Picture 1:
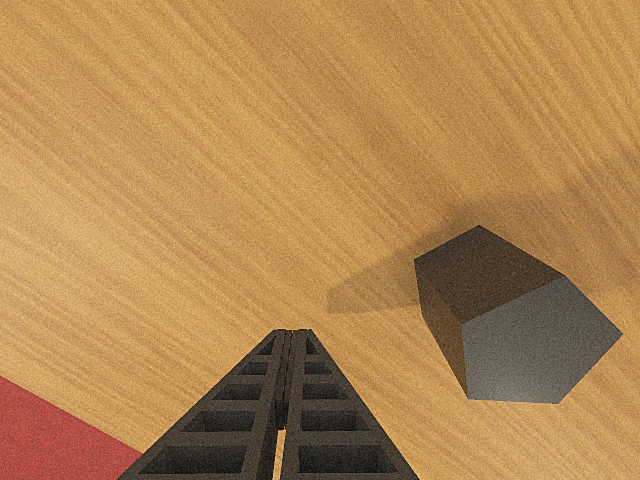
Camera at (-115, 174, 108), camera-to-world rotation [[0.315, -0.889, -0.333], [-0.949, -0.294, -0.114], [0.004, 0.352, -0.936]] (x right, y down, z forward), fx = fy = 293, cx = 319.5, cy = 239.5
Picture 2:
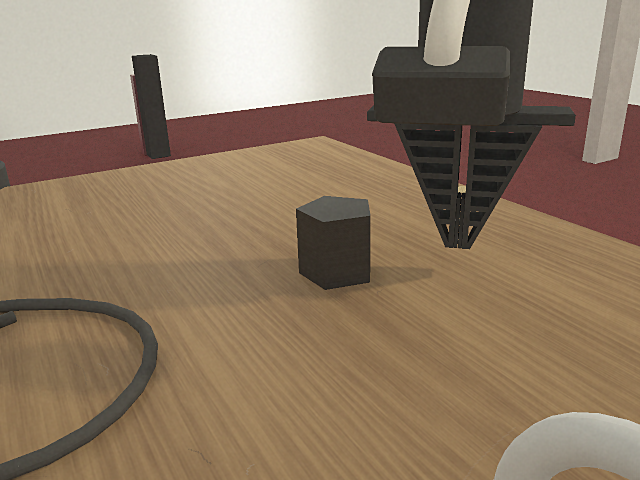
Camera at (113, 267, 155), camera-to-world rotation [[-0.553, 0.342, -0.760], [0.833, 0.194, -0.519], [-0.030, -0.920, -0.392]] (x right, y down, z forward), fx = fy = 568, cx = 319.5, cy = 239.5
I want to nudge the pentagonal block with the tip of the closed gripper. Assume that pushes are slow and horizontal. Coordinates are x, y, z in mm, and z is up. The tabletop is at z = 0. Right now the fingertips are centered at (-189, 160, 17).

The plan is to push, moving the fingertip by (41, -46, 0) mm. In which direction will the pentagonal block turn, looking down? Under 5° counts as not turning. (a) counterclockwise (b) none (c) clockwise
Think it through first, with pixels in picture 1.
The push goes from (292, 341) to (450, 285).
In picture 1, it goes mostly right.
The center of mass is at (492, 308). Projected to the push's height, it's at (486, 302).
The push's line passes above the center of mass.
Pushing right, above the center of mass, turns it clockwise.
Answer: c

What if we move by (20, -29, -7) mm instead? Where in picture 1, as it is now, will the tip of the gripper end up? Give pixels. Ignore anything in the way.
(379, 306)
